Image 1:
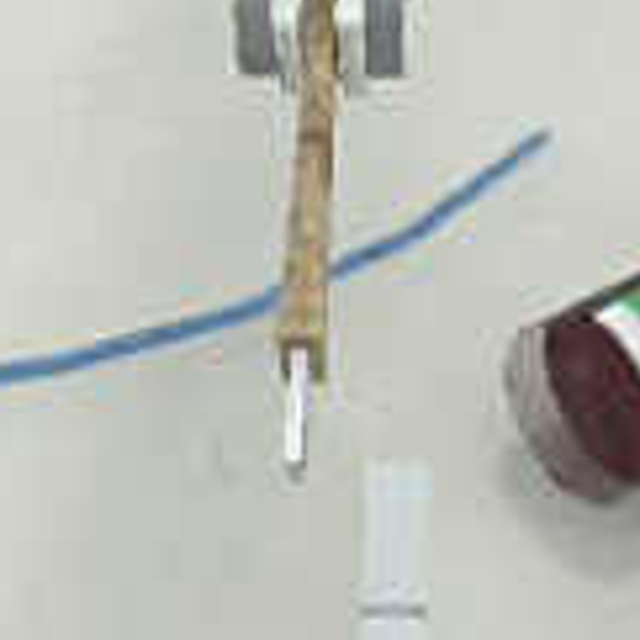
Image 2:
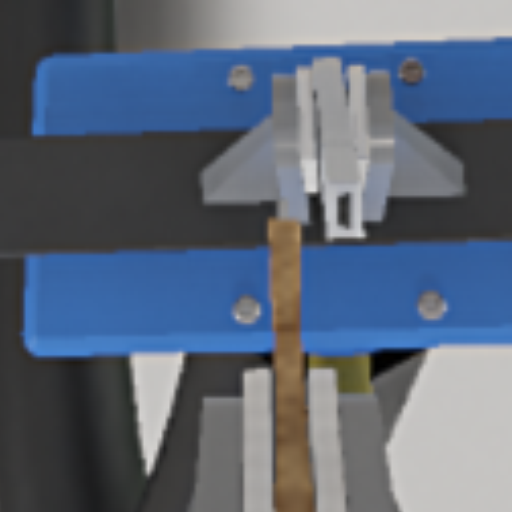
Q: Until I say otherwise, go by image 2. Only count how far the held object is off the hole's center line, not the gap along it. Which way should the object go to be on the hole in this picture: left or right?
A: right
